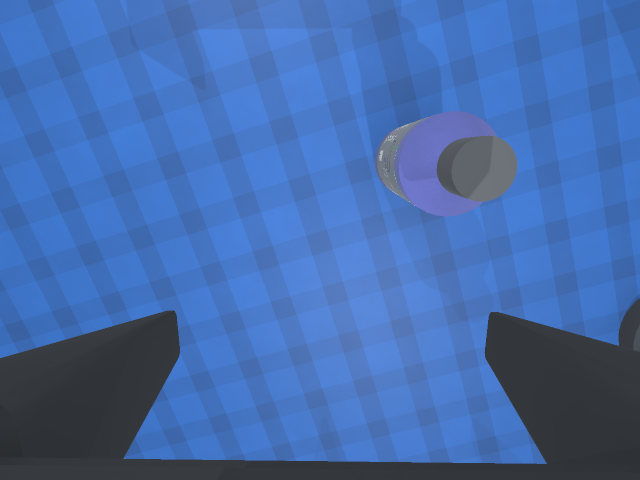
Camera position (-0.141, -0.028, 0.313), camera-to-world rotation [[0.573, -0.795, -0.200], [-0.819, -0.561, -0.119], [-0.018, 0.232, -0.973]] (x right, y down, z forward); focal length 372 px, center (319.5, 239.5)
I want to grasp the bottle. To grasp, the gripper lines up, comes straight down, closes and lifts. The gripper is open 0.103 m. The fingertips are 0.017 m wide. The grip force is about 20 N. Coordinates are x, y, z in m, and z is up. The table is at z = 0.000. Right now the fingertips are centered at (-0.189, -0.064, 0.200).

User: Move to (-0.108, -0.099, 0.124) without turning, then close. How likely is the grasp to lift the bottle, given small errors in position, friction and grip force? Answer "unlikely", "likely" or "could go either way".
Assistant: likely

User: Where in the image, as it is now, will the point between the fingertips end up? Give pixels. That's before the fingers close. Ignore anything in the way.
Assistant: (480, 179)

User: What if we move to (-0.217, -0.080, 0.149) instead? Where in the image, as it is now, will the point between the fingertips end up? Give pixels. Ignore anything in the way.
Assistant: (324, 345)

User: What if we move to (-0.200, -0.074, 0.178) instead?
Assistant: (335, 342)

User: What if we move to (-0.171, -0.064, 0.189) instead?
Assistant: (360, 280)

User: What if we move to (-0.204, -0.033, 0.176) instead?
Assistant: (244, 290)
